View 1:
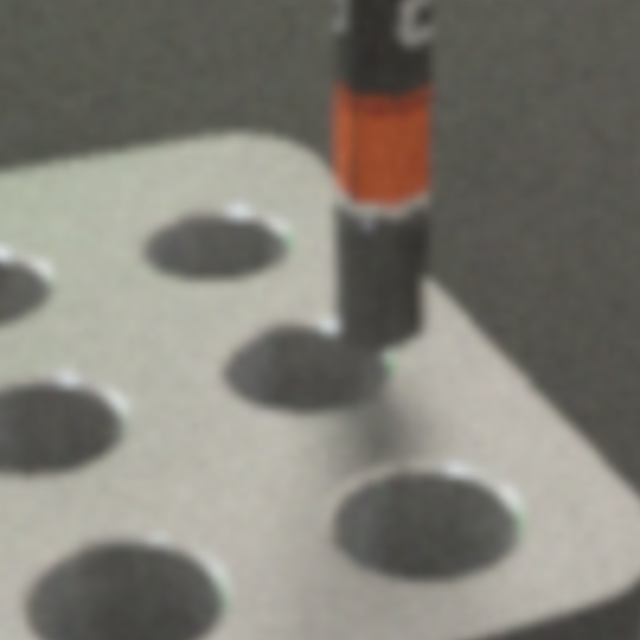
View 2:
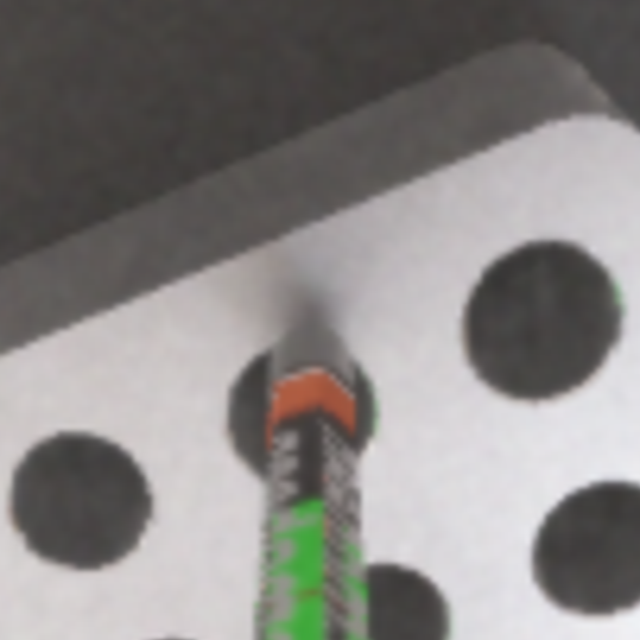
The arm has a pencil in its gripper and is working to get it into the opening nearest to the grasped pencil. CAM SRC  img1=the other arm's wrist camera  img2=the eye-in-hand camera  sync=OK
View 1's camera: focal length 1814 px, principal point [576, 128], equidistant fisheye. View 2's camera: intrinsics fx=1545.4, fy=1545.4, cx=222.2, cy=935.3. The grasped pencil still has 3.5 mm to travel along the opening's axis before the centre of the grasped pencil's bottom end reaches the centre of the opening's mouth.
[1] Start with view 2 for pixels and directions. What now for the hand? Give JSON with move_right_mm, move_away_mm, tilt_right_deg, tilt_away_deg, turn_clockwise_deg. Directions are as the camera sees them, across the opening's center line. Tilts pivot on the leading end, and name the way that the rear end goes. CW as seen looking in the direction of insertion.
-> {"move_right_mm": -0.8, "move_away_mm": 6.2, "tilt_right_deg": 0, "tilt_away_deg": 0, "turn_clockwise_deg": 0}
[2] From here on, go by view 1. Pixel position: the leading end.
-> [380, 334]
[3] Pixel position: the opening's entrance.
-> [306, 365]
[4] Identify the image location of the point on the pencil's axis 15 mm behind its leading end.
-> [381, 174]
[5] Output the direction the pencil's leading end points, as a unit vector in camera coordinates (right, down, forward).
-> [-0.06, 0.91, 0.41]
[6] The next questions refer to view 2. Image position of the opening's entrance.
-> [301, 418]
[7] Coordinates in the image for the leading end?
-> [311, 364]
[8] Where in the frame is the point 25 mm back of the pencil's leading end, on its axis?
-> [310, 460]
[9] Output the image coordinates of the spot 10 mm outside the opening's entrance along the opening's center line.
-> [301, 455]
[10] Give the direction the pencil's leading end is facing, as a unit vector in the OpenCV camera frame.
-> [0.05, -0.60, 0.80]
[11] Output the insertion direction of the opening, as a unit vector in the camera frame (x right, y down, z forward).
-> [0.05, -0.60, 0.80]
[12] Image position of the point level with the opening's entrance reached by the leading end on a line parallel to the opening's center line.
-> [311, 353]
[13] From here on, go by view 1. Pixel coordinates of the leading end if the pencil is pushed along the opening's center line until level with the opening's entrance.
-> [379, 369]
